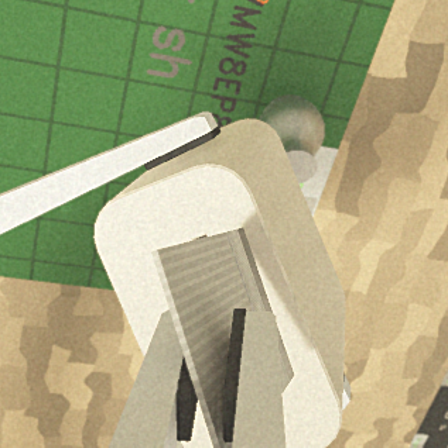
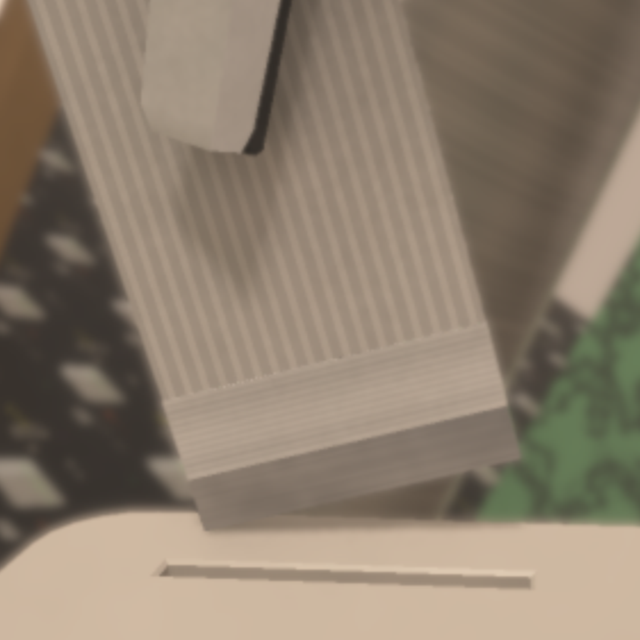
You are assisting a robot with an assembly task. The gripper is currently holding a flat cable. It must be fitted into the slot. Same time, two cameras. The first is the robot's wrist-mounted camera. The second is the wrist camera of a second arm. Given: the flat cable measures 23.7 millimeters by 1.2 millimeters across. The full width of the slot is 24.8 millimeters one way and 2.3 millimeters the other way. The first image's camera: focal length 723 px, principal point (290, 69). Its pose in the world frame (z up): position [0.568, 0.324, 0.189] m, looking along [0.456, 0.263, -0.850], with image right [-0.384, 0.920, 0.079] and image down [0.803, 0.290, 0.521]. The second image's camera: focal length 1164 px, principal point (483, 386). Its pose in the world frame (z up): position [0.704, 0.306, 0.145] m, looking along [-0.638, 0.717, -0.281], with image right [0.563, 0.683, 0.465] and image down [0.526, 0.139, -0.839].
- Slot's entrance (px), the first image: (229, 306)
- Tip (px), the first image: (264, 300)
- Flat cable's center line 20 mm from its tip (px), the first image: (232, 325)
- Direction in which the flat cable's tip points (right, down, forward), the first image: [0.18, 0.15, 0.97]
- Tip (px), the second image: (361, 493)
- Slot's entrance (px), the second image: (344, 573)
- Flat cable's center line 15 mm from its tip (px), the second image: (300, 292)
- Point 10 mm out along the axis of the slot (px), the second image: (340, 430)
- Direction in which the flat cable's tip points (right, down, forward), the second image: [0.25, 0.94, 0.22]
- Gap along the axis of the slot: 3 mm
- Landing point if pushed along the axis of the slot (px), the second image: (362, 535)
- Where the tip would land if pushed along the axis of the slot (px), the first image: (267, 292)
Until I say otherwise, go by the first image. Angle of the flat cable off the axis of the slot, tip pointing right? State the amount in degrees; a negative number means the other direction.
10
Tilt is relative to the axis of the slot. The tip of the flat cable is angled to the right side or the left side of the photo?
It is angled to the right side.
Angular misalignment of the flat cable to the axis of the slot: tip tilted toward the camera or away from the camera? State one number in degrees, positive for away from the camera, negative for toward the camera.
12
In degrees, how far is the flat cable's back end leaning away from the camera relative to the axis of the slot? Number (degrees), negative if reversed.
-12
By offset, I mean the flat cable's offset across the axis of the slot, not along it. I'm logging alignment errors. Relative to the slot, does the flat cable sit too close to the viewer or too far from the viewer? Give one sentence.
It sits too close to the viewer.
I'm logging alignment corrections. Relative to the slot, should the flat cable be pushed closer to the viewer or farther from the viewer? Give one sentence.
It should be pushed farther from the viewer.
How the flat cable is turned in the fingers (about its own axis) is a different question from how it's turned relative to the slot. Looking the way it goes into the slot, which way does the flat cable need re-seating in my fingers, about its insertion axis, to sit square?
Clockwise
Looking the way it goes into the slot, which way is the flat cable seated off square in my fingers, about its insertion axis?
Counterclockwise
